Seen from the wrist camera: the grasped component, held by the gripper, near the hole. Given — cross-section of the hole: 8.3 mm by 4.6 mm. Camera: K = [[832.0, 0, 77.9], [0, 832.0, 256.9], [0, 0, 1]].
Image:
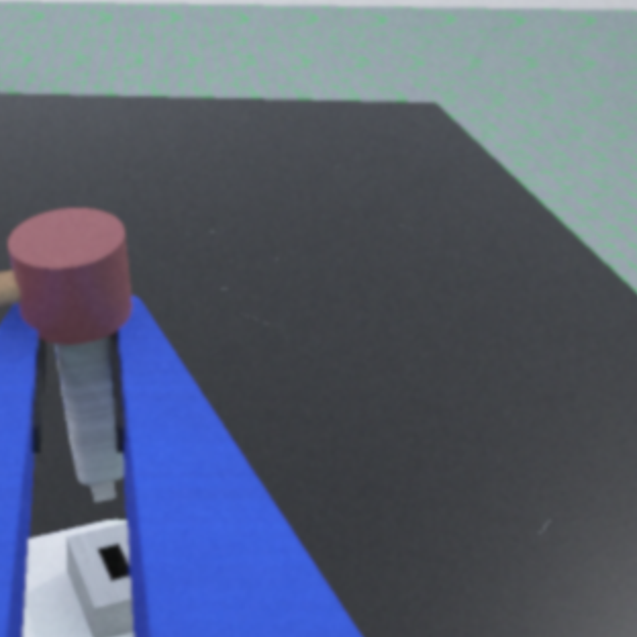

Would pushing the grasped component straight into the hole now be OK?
No. Tilt the grasped component's tail end 7° right and 2° farther from the camera, pivoting on its tip. Twist it 10° counterclockwise, as seen from its tail end. Shift the grasped component 2.8 mm right and 1.0 mm closer to the camera. Then guide it straight in.
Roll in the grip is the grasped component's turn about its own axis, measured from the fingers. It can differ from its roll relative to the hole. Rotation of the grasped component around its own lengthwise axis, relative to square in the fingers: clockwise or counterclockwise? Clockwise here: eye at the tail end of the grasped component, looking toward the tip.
Counterclockwise
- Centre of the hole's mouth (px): (115, 561)
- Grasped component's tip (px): (101, 485)
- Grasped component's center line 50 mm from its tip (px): (67, 243)
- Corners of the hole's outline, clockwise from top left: (96, 548), (119, 543), (134, 575), (111, 581)
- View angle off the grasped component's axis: 46°
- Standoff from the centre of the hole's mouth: 17.8 mm
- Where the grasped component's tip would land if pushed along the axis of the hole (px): (100, 557)
